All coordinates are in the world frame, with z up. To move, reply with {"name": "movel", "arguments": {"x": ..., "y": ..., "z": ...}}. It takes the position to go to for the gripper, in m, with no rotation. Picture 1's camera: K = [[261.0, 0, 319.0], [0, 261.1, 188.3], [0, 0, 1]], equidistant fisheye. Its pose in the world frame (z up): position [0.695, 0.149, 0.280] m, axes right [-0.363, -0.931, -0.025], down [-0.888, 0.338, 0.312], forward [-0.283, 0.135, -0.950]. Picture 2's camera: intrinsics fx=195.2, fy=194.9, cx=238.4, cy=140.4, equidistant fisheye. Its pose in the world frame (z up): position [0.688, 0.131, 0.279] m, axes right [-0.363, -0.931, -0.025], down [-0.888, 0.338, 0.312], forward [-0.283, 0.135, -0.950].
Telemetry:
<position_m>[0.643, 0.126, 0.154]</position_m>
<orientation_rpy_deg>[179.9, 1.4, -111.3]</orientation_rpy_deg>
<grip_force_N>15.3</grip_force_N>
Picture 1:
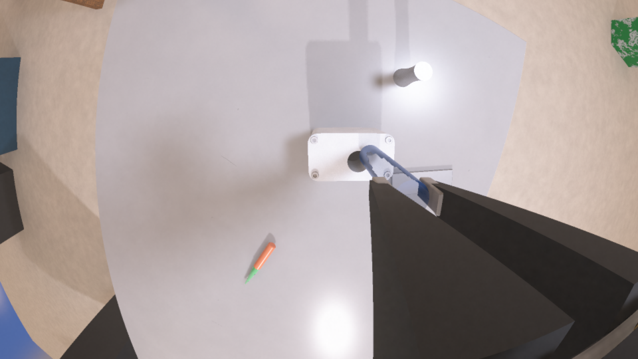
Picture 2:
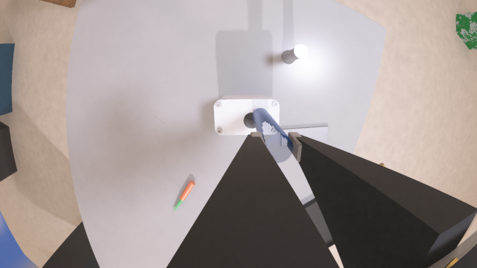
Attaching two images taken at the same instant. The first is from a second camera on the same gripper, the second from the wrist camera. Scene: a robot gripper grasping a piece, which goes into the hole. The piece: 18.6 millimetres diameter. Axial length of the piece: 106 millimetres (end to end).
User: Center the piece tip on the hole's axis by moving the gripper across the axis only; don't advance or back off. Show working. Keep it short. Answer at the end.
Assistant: Now at [0.643, 0.126, 0.154]
Move by [-0.003, 0.011, 0.000]
x: 0.643 - 0.003 = 0.640
y: 0.126 + 0.011 = 0.137
z: 0.154 + 0.000 = 0.154
Answer: {"name": "movel", "arguments": {"x": 0.640, "y": 0.137, "z": 0.154}}

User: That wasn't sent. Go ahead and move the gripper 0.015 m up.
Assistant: {"name": "movel", "arguments": {"x": 0.643, "y": 0.126, "z": 0.169}}
